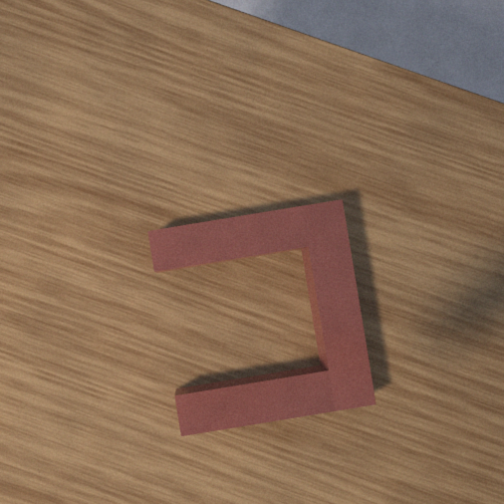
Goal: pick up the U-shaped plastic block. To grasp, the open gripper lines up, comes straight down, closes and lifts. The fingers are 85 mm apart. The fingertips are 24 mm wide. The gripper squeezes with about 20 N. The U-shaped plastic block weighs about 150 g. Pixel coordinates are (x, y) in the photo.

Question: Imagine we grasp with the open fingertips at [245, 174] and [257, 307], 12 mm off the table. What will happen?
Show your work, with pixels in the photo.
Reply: Way in: clear.
The fingers overlap it by 8 mm from their tips.
Width at the pads: 26 mm
Once gripped, the pads press on it head-on.
Weight: about 150 g
Center of mass: [277, 313], 53 mm horizontally from the middle of where it's gripped
The pads can hold that.
Answer: It's held firmly, and lifts cleanly.
